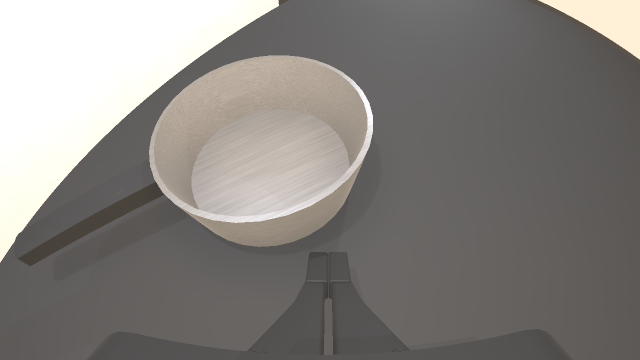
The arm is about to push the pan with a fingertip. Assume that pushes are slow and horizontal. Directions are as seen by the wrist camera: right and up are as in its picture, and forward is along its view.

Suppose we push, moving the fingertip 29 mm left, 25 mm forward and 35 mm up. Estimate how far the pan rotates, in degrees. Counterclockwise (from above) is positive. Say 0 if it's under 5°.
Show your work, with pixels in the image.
The push goes from [328, 260] to [279, 192].
In the image, it goes mostly up.
The center of mass is at [252, 156]. Projected to the push's height, it's at [249, 147].
The push's line passes through the center of mass.
Pushing up, through the center of mass, slides it with almost no turn.
Answer: 0
